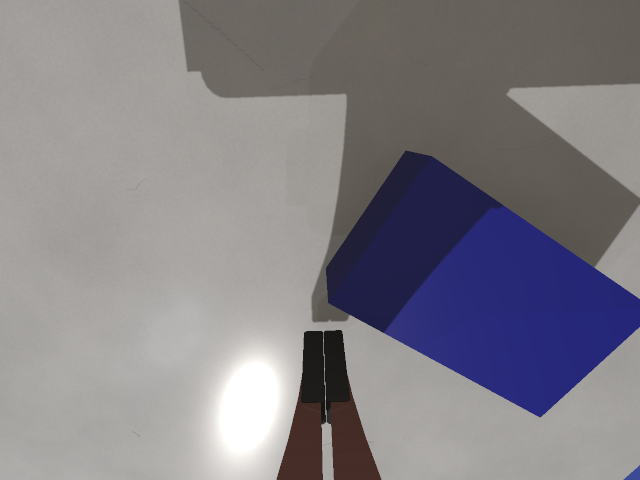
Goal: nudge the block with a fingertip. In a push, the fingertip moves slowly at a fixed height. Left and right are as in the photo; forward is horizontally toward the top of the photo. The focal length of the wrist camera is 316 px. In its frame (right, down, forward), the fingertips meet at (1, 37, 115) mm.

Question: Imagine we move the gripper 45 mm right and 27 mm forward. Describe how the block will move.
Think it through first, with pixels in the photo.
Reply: The push goes from (323, 341) to (458, 273).
In the photo, it goes mostly right.
The center of mass is at (474, 287). Projected to the push's height, it's at (468, 281).
The push's line passes above the center of mass.
Pushing right, above the center of mass, turns it clockwise.
Answer: It slides, and turns clockwise by about 15° (seen from above).
